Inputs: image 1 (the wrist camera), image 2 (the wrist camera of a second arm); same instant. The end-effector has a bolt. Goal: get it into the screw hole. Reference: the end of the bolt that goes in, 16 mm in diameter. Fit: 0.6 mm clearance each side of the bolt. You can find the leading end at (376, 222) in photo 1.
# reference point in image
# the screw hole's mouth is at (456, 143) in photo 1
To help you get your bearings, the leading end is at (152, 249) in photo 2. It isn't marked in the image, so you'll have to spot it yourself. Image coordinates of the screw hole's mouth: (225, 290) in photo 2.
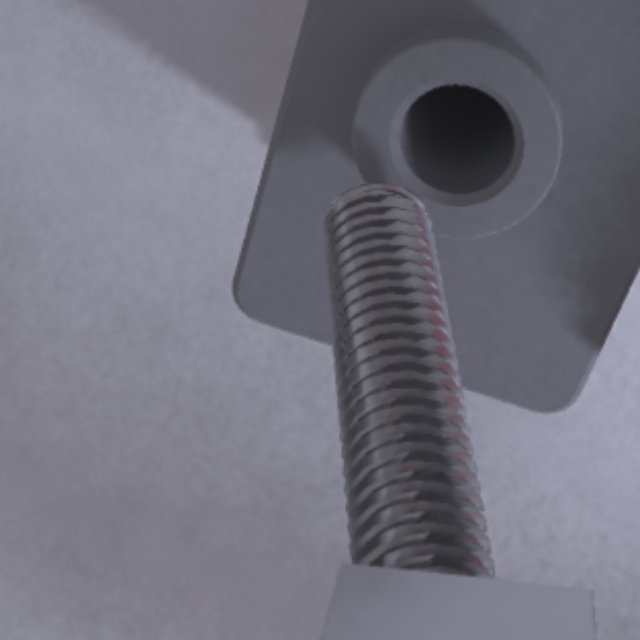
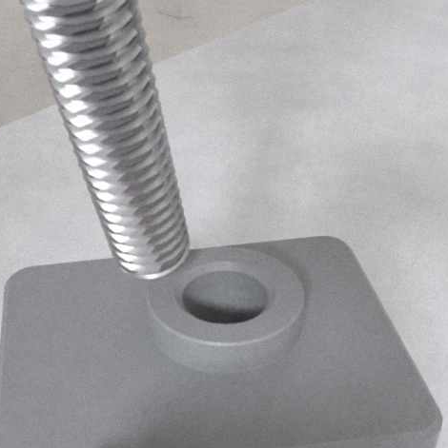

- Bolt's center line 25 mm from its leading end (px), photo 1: (392, 337)
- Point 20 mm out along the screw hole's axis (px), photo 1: (445, 196)
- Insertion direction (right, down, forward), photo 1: [0.03, -0.50, 0.87]
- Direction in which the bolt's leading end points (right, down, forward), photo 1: [-0.17, -0.68, 0.71]
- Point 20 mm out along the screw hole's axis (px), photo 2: (225, 205)
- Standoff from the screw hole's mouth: 6.5 mm
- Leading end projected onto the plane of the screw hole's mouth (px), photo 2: (153, 275)
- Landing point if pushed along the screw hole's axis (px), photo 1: (382, 205)
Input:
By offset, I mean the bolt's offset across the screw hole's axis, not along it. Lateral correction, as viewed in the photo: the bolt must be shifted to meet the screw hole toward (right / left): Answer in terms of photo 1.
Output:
Right
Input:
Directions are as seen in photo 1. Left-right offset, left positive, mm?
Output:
8.2 mm
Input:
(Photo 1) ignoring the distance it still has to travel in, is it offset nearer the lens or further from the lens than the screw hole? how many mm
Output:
further from the lens, 13.0 mm
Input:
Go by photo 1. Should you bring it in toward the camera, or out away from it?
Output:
In toward the camera
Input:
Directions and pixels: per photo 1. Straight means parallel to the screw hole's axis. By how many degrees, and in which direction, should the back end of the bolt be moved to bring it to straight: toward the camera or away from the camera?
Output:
10°, toward the camera
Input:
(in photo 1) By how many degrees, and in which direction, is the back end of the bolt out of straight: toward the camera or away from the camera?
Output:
10°, away from the camera
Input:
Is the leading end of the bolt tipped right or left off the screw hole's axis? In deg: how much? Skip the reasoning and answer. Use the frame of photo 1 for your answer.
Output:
15° left
